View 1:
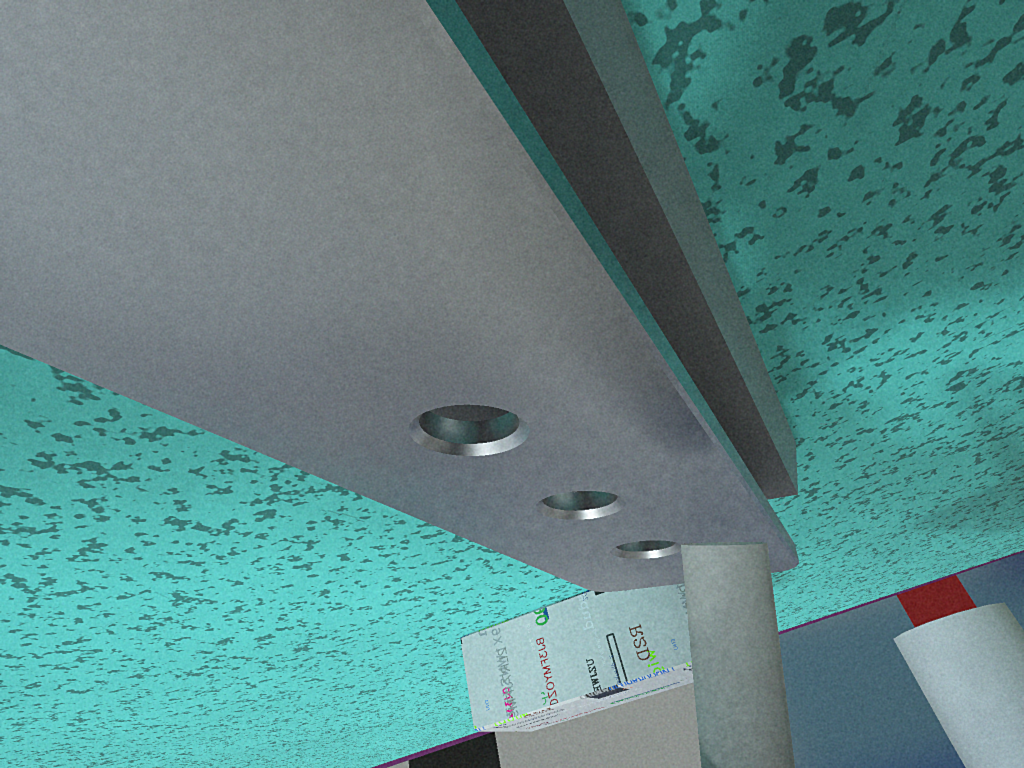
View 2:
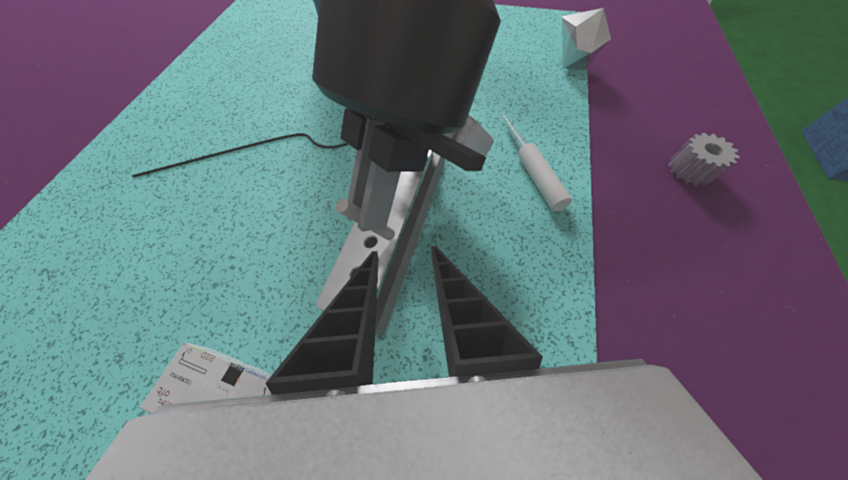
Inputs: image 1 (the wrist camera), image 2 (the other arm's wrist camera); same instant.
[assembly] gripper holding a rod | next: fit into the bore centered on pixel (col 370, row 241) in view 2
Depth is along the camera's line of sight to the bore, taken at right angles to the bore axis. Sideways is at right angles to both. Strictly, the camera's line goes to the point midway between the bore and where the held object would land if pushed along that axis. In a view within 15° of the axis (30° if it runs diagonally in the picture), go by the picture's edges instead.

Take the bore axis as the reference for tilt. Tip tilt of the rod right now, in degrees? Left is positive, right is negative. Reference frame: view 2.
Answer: -16°
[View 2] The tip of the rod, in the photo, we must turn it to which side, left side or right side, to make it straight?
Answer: left
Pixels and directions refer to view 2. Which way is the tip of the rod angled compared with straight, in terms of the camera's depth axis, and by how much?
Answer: Away from the camera, 4°
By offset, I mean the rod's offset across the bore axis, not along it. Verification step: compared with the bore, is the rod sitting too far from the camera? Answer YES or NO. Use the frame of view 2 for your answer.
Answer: NO
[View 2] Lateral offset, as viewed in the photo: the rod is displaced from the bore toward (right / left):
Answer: Right
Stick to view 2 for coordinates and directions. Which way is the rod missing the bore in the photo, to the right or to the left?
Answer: It's missing it to the right.
